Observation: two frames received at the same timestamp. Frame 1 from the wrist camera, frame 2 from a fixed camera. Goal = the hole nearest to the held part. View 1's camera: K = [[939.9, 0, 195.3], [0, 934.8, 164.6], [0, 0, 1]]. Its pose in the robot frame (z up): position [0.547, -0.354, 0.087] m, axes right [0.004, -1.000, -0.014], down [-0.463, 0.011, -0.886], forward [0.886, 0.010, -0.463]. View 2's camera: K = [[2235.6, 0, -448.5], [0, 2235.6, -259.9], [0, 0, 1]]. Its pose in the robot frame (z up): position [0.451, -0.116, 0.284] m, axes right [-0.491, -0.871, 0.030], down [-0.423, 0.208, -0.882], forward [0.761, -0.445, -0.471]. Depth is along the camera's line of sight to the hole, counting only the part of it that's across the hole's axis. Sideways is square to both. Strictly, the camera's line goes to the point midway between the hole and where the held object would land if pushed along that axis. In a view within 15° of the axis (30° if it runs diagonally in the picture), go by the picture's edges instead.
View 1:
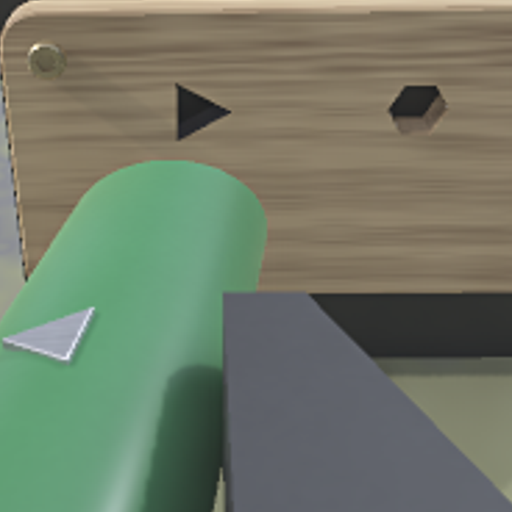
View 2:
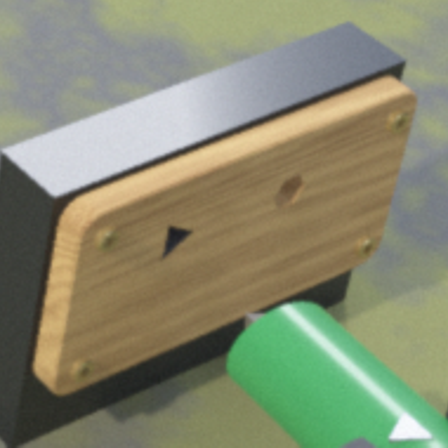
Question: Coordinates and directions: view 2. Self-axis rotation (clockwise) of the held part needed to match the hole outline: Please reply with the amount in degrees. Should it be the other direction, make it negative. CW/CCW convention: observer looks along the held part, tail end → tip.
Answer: 11
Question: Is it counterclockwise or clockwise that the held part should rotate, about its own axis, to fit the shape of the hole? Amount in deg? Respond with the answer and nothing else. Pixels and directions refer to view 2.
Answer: clockwise, 11°
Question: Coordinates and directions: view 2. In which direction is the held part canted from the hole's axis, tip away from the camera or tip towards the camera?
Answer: away
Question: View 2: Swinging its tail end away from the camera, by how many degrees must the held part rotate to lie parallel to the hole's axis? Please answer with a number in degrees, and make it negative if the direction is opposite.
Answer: 10
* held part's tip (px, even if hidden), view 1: (177, 207)
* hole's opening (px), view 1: (195, 112)
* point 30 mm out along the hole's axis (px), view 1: (193, 251)
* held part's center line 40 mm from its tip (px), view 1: (61, 483)
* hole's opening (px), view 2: (174, 239)
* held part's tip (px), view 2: (255, 324)
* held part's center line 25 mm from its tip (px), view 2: (361, 422)
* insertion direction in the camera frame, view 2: [-0.49, -0.42, 0.76]
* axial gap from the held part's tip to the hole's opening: 20.2 mm
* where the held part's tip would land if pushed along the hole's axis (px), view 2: (166, 247)
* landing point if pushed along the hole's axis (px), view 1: (181, 121)
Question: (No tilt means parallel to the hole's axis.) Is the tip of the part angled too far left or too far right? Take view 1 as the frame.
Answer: Too far right
